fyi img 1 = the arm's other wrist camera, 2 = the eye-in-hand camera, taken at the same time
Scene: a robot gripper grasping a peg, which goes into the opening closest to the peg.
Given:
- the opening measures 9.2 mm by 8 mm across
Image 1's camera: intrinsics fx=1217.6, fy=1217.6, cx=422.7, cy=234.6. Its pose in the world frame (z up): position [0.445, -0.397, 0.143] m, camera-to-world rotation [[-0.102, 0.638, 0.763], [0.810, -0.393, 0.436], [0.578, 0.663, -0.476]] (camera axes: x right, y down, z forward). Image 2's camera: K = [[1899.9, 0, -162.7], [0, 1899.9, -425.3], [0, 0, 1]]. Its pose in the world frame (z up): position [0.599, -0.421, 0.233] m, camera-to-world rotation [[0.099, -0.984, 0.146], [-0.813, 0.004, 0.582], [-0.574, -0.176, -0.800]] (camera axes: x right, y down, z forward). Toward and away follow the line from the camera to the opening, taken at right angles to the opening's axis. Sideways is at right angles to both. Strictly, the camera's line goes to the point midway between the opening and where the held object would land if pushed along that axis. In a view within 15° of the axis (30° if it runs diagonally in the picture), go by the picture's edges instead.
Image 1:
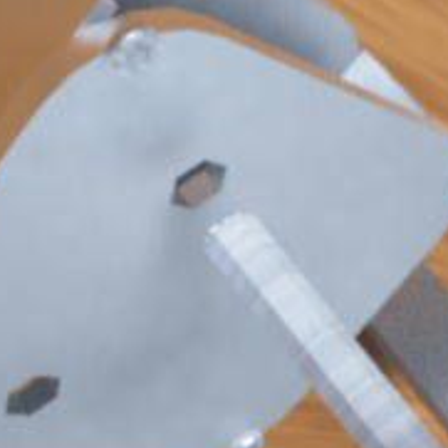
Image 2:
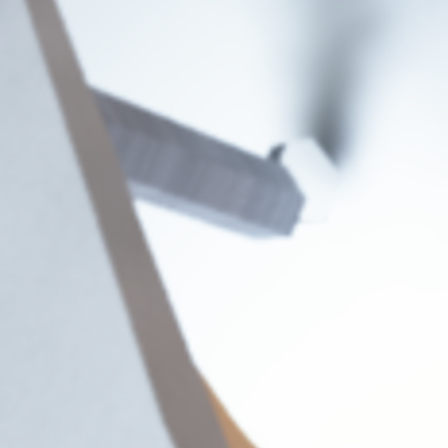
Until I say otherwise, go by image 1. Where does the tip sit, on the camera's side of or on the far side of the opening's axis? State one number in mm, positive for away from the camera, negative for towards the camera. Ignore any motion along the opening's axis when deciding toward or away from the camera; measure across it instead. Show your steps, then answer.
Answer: Image 1: tip at (226, 228), opening at (198, 184)
Image 2: tip at (272, 204), opening at (298, 182)
Let g be the gap along the axis, d the offset away from image 1's camera, and s the offset to the right in image 1
s ≈ -0.6 mm
In image 1 it looks 6.7 mm out along the axis: 0.8 g + 0.6 d = 6.7
In image 2 it looks 1.4 mm across the axis (down is positive): -1.0 d + 0.02 s = 1.4
Solving: g = 9.4 mm, d = -1.4 mm
=> -1.4
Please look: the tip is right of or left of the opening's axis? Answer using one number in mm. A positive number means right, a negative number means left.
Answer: -0.6
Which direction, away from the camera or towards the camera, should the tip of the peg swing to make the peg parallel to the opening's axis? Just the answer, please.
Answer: Away
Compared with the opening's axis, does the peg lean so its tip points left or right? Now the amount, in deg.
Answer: 1° left
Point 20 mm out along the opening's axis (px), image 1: (274, 284)
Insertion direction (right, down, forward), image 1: [-0.58, -0.66, 0.48]
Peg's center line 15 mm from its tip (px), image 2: (195, 174)
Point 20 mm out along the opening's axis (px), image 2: (217, 199)
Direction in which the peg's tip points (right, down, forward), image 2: [0.63, 0.40, 0.67]
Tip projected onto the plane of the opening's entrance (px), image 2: (308, 195)
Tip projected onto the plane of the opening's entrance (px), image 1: (191, 182)
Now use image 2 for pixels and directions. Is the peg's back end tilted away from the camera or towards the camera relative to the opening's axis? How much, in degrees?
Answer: 2° away
